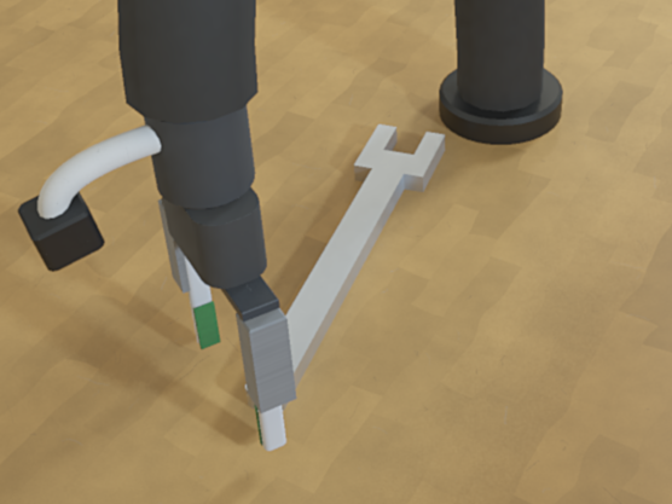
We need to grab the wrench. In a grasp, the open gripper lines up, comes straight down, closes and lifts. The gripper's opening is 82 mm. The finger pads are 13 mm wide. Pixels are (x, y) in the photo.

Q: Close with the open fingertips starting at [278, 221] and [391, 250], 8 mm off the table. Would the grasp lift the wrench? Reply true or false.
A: true
